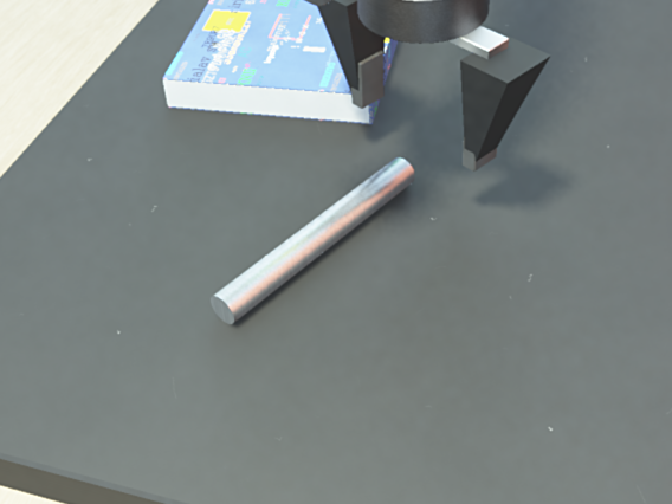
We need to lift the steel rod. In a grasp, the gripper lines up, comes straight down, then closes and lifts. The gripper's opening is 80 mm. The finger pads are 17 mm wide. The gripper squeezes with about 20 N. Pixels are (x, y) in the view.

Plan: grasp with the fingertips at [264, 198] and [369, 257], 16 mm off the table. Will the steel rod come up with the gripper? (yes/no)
no
